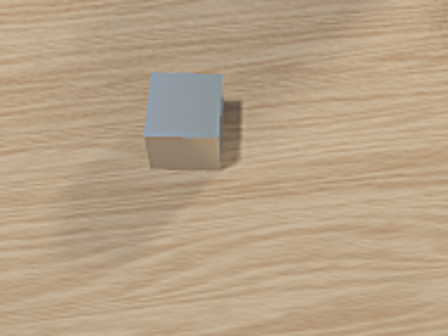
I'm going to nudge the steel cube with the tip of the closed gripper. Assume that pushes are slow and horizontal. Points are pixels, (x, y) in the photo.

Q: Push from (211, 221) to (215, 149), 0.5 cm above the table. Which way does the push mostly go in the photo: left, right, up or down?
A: up

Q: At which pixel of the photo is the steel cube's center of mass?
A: (186, 122)

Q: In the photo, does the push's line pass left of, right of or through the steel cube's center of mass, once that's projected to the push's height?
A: Right of it

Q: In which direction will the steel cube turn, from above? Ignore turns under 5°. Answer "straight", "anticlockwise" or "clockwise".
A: anticlockwise
